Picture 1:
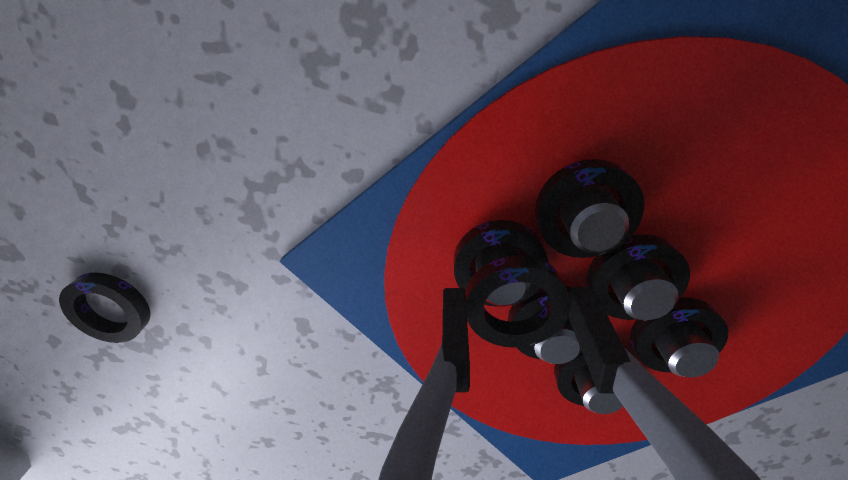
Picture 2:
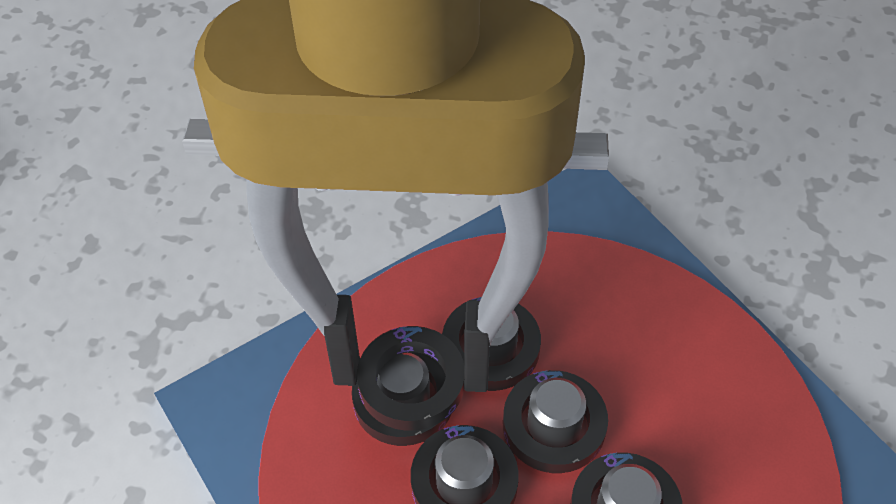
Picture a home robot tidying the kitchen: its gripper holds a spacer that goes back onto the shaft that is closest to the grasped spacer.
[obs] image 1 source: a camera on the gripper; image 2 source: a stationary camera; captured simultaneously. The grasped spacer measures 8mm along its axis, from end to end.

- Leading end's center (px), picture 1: [514, 296]
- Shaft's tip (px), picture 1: [504, 288]
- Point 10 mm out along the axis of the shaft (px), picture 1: [507, 305]
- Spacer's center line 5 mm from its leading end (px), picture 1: [516, 304]
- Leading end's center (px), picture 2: [411, 382]
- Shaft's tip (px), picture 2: [401, 373]
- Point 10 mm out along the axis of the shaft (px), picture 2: [399, 359]
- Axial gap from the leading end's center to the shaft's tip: 0 mm
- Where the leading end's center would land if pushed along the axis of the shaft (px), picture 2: [411, 382]
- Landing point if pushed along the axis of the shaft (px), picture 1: [514, 296]
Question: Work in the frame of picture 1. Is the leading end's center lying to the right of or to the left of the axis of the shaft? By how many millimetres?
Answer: 3 mm right
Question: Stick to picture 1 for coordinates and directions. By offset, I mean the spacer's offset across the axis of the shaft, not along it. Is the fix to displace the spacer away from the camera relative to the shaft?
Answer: No
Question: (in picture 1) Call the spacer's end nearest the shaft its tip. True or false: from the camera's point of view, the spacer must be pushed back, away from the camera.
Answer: False
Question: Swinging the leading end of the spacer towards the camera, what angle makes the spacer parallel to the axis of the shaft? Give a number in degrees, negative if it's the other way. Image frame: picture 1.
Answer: 0
